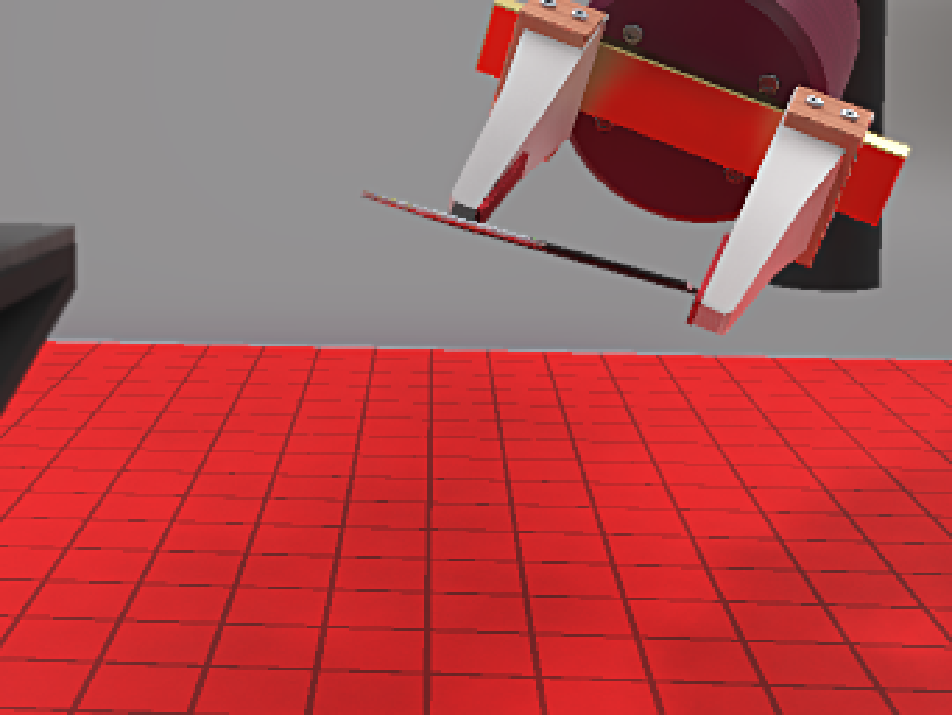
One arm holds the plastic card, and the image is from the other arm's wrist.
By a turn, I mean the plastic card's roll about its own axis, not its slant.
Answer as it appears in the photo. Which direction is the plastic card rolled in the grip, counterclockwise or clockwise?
counterclockwise
